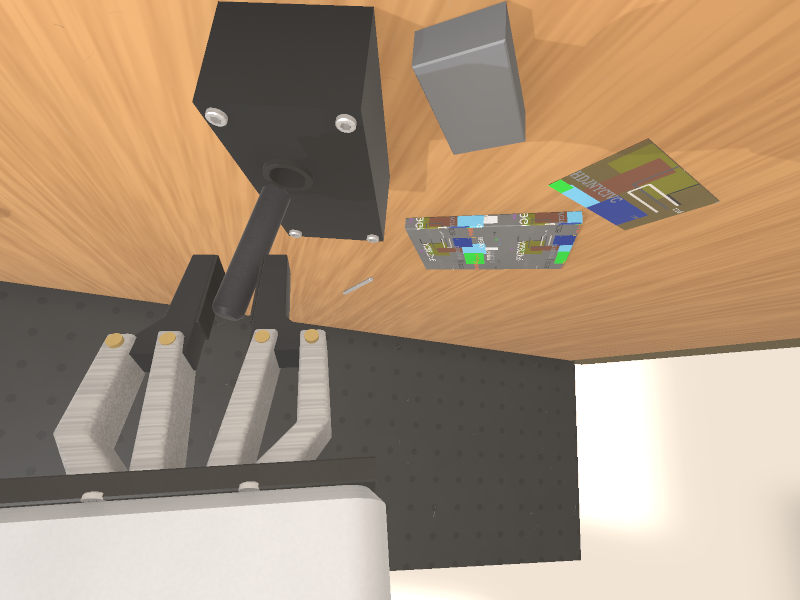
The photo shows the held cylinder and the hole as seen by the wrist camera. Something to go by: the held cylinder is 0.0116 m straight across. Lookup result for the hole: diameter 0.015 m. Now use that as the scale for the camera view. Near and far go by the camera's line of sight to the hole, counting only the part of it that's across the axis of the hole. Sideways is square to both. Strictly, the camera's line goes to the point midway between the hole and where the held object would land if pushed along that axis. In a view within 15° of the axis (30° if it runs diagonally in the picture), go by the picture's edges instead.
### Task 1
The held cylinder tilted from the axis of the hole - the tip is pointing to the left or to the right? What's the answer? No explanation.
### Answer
right
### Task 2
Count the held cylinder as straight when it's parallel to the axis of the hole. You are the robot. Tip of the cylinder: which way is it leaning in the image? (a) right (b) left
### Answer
a
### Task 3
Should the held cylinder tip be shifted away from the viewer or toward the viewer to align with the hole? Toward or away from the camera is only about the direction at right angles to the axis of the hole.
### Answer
toward
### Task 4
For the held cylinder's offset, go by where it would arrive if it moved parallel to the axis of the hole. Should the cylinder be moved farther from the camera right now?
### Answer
No
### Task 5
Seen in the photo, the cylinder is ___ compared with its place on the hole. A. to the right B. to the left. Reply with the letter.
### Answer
B
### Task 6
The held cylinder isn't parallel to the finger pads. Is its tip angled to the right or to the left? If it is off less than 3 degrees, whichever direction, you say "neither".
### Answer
right
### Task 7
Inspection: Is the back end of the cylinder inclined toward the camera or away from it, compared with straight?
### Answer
The back end is inclined 3° toward the camera.
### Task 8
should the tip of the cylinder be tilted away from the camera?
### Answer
no
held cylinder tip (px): (278, 190)
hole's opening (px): (287, 178)
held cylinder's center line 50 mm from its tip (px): (232, 301)
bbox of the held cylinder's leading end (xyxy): [268, 184, 287, 196]
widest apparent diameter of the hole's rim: 39 px
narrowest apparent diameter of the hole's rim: 18 px
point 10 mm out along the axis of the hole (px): (284, 200)
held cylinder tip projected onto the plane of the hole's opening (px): (279, 180)
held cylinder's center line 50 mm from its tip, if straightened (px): (257, 308)
